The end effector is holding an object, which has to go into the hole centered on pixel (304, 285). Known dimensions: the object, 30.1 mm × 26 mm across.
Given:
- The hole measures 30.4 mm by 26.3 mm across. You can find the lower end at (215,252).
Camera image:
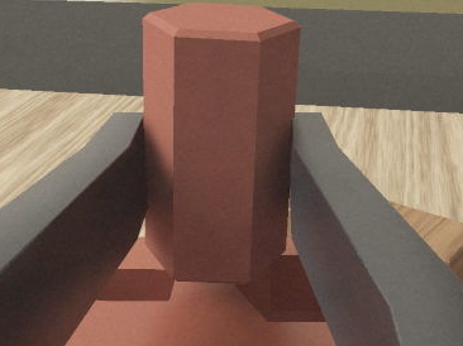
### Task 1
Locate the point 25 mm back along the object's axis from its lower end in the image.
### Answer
(218,145)
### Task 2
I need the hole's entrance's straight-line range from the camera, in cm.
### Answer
16.5 cm
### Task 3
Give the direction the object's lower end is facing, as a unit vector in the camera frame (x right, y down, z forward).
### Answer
[-0.06, 0.93, 0.36]
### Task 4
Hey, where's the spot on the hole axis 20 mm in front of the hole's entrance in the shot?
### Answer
(305,203)
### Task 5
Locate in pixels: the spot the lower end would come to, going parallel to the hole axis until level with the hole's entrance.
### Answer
(216,283)
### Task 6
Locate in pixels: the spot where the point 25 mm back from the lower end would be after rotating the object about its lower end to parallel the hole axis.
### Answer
(212,145)
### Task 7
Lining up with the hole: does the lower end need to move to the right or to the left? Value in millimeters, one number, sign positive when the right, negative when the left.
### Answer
19.0
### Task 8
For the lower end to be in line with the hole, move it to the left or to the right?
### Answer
Right
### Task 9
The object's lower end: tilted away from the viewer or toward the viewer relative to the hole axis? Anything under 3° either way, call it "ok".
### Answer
ok
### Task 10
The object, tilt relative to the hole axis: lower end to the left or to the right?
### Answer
Left
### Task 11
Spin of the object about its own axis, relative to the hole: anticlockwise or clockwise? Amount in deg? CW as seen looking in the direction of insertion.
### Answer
2° anticlockwise
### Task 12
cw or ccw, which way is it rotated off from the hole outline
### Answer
ccw
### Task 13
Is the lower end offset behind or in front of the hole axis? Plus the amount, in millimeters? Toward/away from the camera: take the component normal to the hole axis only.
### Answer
1.5 mm behind
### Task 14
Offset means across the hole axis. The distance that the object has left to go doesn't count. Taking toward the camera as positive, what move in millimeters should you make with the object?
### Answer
1.5 mm
